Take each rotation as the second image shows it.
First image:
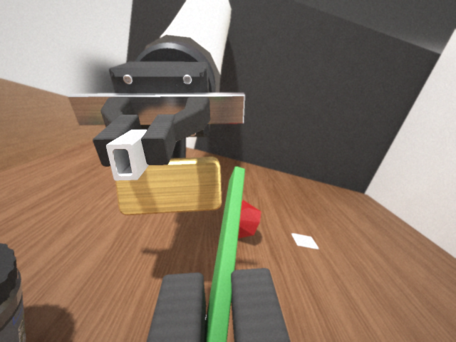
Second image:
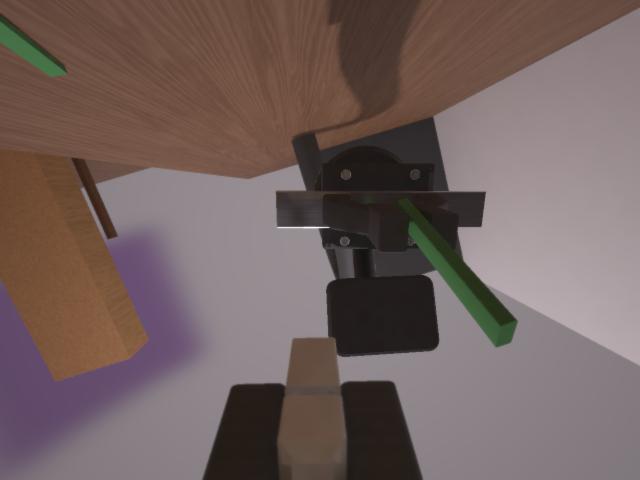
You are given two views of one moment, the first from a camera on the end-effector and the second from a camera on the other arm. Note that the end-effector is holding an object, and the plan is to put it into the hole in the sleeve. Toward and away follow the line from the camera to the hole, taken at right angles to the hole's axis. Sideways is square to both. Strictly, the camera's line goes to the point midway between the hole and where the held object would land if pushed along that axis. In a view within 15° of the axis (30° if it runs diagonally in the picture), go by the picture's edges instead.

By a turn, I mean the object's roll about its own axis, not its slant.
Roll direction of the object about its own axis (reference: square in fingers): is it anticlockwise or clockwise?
anticlockwise

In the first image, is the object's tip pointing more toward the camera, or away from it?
away
